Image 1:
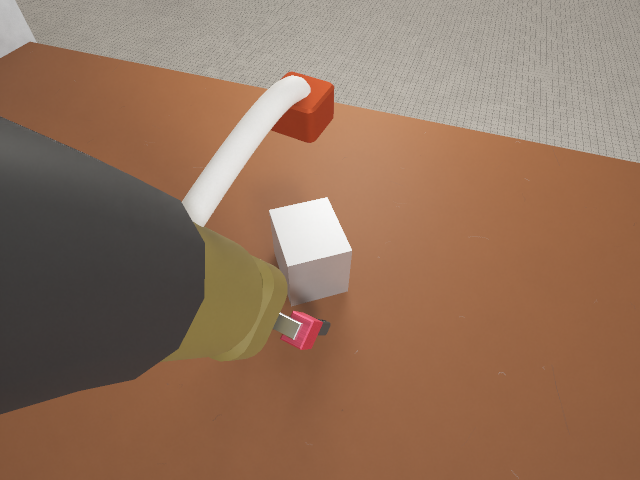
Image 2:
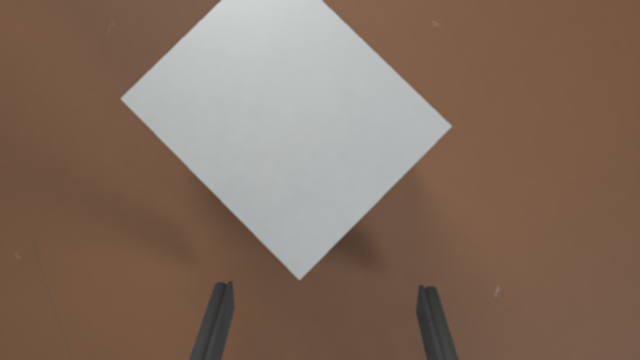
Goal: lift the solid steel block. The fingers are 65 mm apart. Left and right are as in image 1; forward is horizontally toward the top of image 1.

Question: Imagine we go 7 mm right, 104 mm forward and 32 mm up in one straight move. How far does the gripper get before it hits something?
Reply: About 39 mm
